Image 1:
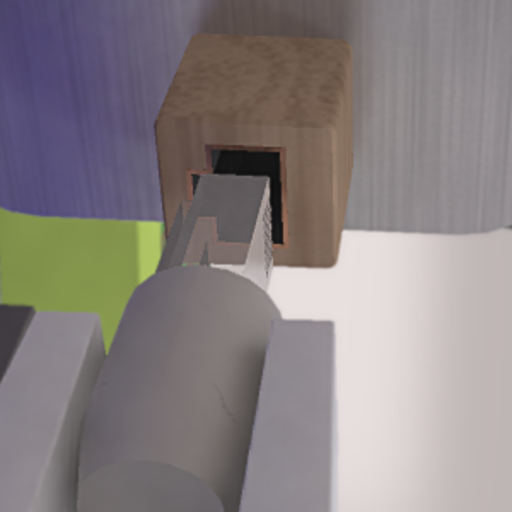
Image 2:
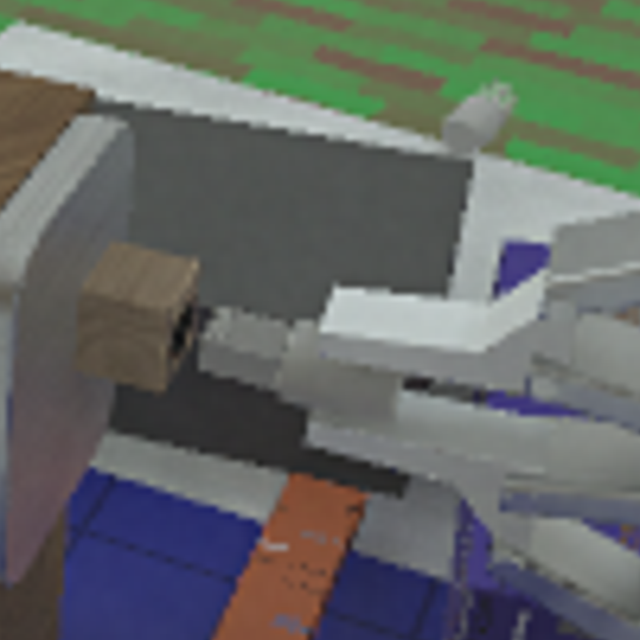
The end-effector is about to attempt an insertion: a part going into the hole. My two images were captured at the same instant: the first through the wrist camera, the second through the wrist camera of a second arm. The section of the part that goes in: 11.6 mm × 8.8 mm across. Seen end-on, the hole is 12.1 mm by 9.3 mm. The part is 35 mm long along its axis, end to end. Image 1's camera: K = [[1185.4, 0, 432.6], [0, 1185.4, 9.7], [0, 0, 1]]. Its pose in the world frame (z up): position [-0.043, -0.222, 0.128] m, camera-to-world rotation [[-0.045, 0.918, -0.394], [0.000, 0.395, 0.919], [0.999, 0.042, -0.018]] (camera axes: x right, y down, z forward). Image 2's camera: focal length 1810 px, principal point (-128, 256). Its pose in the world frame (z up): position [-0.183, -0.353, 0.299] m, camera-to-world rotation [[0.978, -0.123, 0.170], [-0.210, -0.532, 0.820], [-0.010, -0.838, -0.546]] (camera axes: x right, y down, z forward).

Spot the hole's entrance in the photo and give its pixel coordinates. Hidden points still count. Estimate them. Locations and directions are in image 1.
(248, 197)
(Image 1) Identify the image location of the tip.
(238, 220)
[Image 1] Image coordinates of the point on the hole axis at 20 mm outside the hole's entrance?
(209, 336)
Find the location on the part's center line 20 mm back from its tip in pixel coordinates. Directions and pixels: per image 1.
(194, 369)
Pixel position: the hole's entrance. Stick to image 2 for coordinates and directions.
(182, 327)
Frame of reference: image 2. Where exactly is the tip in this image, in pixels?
(207, 337)
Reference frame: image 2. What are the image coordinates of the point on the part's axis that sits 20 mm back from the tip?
(316, 365)
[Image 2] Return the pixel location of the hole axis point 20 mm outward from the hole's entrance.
(290, 354)
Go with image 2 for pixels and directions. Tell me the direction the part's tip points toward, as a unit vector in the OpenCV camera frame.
[-0.90, -0.24, 0.37]
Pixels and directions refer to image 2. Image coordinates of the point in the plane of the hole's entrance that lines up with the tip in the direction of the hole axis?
(180, 330)
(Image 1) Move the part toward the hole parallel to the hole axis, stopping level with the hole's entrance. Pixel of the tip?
(247, 189)
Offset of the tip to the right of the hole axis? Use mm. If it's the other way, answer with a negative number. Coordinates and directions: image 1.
-0.3
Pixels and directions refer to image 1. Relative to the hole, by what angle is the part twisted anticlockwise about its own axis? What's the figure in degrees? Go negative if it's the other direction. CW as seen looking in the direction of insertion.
0
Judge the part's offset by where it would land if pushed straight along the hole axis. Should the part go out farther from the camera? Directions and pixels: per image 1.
Yes
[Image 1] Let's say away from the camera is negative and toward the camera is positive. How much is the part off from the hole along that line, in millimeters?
+1.0 mm
